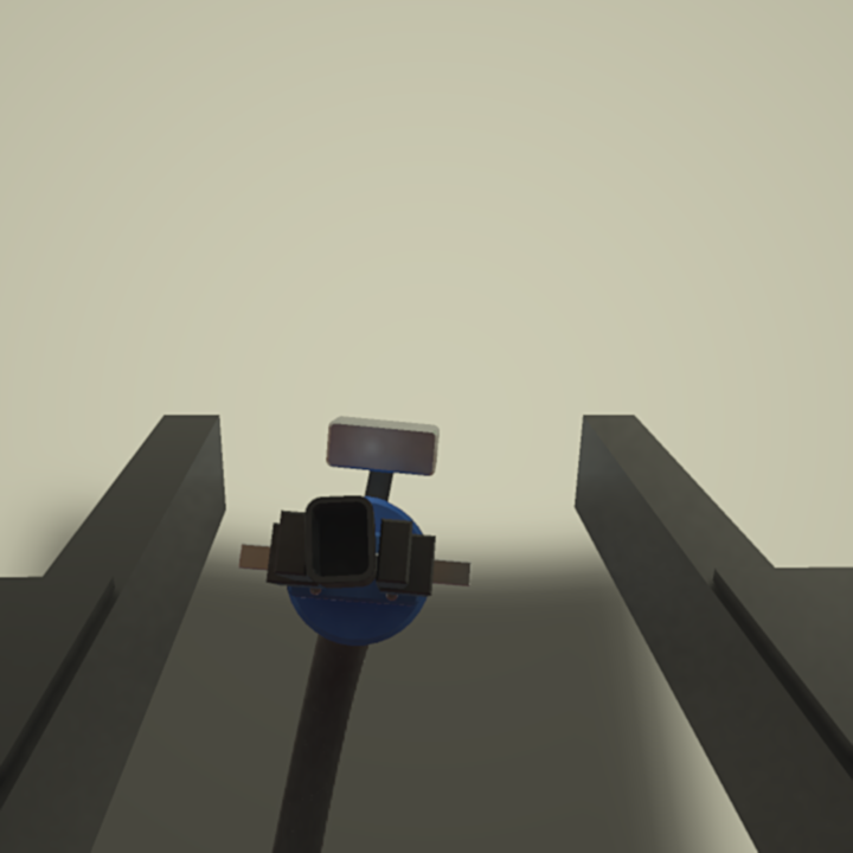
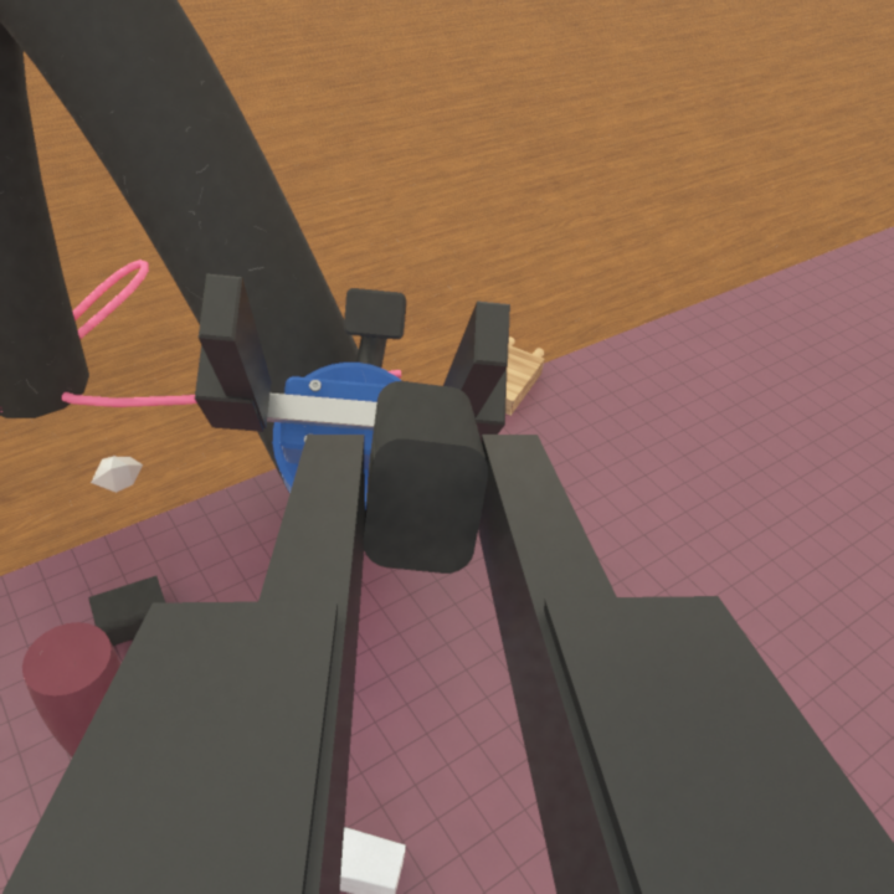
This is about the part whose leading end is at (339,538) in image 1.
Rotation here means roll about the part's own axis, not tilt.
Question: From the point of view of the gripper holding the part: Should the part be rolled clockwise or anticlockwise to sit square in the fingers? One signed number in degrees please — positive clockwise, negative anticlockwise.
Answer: -7
